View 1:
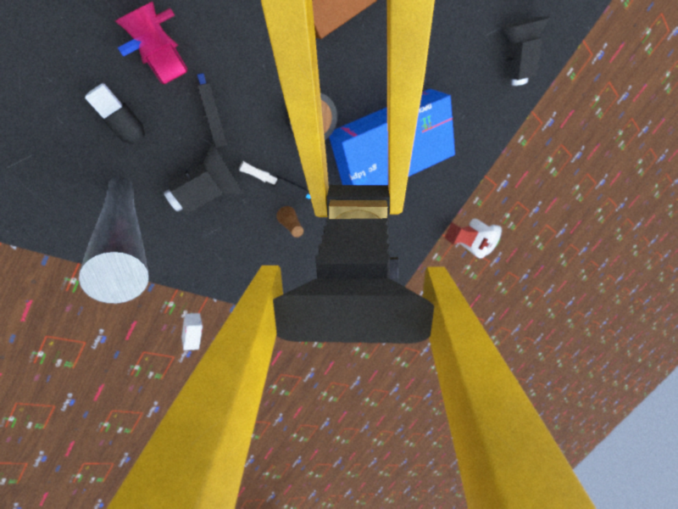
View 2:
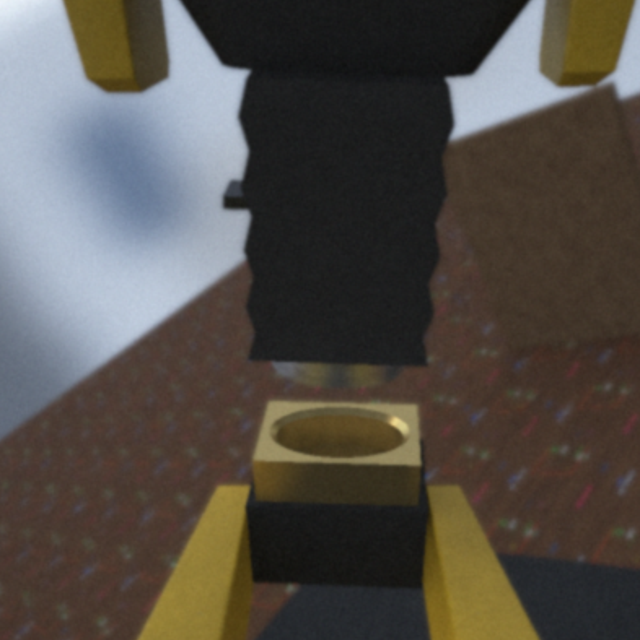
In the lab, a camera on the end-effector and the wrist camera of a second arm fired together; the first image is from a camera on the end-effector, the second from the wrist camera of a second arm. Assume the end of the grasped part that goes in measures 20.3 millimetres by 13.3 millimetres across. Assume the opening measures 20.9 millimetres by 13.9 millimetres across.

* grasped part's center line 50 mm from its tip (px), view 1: (351, 306)

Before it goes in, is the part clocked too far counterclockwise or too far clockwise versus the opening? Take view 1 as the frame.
counterclockwise

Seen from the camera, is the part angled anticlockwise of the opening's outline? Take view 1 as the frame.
Yes
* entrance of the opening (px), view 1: (357, 226)
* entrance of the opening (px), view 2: (339, 431)
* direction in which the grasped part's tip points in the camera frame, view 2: [-0.03, 0.81, 0.58]
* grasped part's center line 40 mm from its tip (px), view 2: (347, 80)

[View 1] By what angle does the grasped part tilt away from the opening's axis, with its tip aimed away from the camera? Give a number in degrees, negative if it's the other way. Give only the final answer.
1

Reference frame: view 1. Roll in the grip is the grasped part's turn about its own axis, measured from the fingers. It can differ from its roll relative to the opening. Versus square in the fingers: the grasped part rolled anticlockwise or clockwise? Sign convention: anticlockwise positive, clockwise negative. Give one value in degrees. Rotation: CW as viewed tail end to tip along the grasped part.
2
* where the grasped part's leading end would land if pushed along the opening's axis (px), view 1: (358, 225)
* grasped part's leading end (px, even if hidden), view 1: (358, 237)
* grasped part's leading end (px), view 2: (338, 368)

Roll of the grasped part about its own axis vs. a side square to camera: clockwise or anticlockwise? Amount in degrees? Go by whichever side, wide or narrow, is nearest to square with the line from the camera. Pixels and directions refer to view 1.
anticlockwise, 7°

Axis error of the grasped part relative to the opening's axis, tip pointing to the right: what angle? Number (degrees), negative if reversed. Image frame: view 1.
2

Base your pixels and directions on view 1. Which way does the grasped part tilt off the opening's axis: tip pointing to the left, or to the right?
right
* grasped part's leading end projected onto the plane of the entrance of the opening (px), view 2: (338, 431)
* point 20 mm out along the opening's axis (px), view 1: (357, 247)
